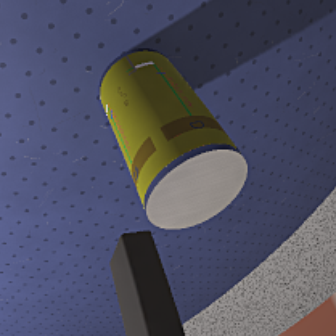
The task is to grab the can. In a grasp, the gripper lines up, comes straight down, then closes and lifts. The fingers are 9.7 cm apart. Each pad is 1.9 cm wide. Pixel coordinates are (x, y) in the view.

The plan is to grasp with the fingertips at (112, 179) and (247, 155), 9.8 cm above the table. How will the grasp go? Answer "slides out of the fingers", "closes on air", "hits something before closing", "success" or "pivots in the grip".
success
